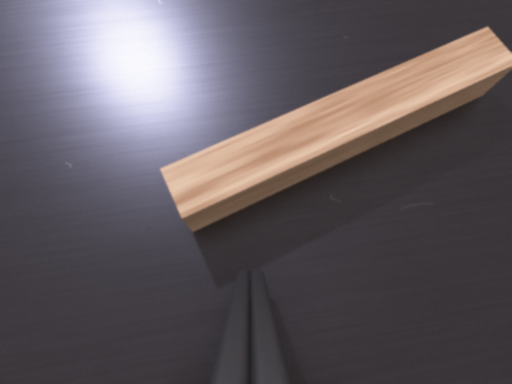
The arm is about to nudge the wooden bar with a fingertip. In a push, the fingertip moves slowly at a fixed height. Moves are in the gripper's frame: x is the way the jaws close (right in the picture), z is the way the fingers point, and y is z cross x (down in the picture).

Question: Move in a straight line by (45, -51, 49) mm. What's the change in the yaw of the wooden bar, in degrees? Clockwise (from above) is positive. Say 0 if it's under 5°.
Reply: 8

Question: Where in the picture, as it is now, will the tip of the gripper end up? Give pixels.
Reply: (351, 109)

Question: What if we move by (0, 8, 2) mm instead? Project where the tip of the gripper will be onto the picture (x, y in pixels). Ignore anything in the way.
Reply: (250, 287)

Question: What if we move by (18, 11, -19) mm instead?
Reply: (302, 334)

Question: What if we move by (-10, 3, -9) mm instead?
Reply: (223, 297)
